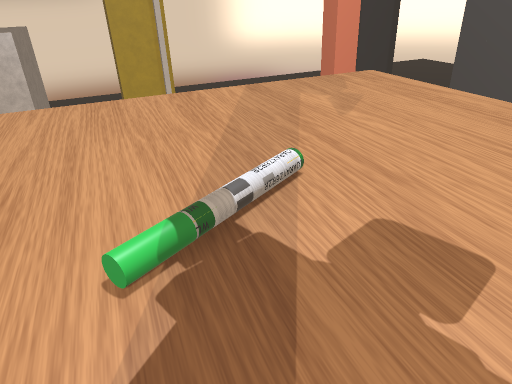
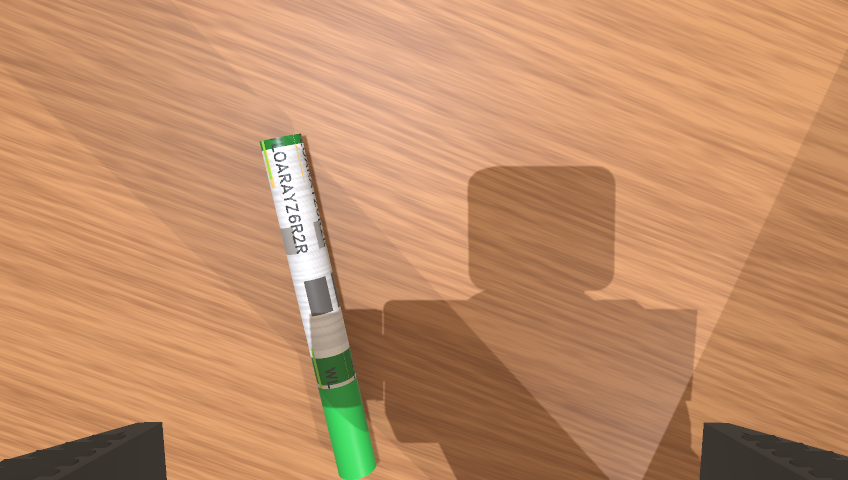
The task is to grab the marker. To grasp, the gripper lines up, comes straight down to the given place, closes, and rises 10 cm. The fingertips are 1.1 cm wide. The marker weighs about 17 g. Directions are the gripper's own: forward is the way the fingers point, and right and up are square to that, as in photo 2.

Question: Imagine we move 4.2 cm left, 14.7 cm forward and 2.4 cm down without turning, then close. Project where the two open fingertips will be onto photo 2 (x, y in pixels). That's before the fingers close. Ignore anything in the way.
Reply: [222, 321] and [427, 321]

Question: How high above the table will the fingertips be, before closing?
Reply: 1.6 cm

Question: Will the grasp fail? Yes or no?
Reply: Yes

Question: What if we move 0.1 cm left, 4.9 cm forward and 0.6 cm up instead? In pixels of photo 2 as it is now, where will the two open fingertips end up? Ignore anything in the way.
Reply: [249, 320] and [605, 320]

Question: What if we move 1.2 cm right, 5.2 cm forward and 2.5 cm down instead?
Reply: [316, 441] and [652, 441]

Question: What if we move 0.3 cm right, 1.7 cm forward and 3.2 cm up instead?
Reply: [212, 228] and [691, 227]

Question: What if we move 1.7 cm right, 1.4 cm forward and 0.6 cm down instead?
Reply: [301, 446] and [764, 446]

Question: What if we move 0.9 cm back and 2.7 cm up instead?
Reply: [121, 300] and [744, 299]

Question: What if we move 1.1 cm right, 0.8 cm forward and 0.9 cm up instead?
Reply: [250, 383] and [754, 383]

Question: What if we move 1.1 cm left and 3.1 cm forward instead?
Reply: [176, 377] and [578, 377]
